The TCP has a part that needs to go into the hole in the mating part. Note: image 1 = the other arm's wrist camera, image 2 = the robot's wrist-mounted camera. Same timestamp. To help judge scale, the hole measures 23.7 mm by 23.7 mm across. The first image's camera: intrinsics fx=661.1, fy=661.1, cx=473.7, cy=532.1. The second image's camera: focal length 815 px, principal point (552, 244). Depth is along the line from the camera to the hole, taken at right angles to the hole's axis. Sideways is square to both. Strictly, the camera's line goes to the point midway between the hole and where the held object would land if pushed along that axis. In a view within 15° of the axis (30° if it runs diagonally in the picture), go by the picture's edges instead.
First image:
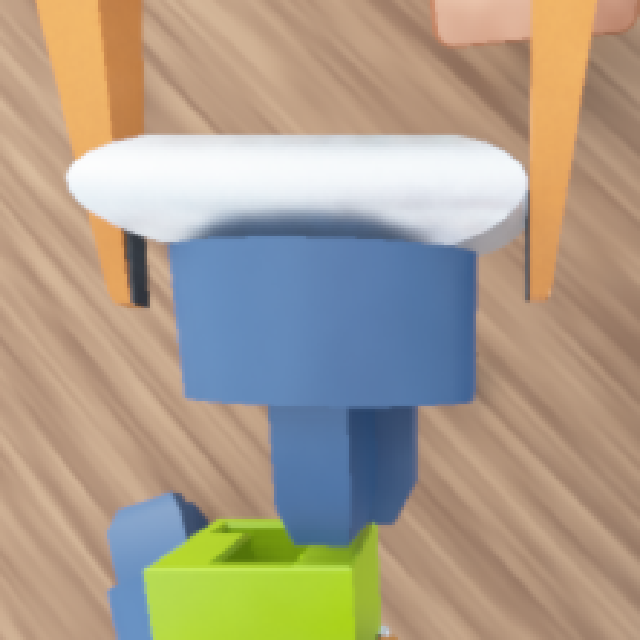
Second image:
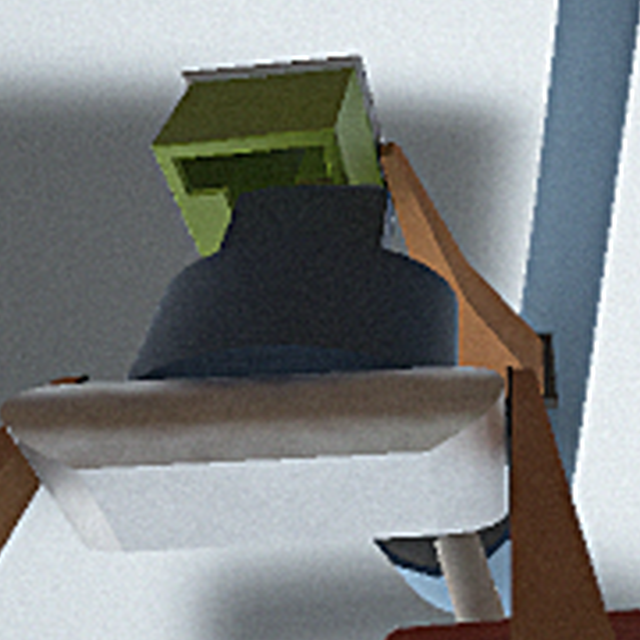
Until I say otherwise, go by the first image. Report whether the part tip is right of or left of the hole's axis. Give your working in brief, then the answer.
Leading end at (336, 529), hole at (275, 540)
Gap along the axis ≈ 2.4 mm
Pushed straight in, it lands at (337, 543)
Its miss has a component of 61.4 px right
Scale that way ≈ 6.22 px/mm
Offset = 61.4 / 6.22 = 9.9 mm
Answer: Right
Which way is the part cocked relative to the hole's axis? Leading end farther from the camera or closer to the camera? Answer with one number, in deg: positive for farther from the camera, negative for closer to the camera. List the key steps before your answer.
If it were straight, the part would be seen about 75° from end-on
It's seen about 74° from end-on
Its back end leans 75 - 74 = 1° closer to the camera, so its leading end points farther from the camera
Answer: 1
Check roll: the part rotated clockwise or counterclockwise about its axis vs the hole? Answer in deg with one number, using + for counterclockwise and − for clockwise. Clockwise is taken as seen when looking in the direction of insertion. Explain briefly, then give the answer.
Across its leading end, its midline runs from (285, 527) to (388, 531)
Matched to the hole, that would run from (283, 528) to (389, 530)
So it's rolled about 5° clockwise
Answer: -5
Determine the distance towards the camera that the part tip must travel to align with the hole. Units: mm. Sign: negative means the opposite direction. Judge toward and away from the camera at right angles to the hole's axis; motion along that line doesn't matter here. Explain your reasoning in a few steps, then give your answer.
The first image: leading end at (336, 529), hole at (275, 540)
The second image: leading end at (332, 225), hole at (269, 212)
Let g be the gap along the axis, d the offset away from the first image's camera, and s the offset to the right in the first image
s ≈ 9.9 mm
In the first image it looks 1.0 mm out along the axis: 0.97 g + 0.26 d - 0.01 s = 1.0
In the second image it looks -1.4 mm out along the axis: 0.63 g - 0.55 d - 0.56 s = -1.4
Solving: g = 2.4 mm, d = -4.8 mm
Answer: -4.8
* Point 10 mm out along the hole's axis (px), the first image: (270, 481)
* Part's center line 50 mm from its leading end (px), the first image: (322, 191)
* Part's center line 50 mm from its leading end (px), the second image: (277, 471)
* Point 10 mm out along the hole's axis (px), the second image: (256, 248)
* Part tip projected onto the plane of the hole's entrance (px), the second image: (334, 217)
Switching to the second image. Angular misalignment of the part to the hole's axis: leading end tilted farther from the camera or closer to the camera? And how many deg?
Closer, 1°
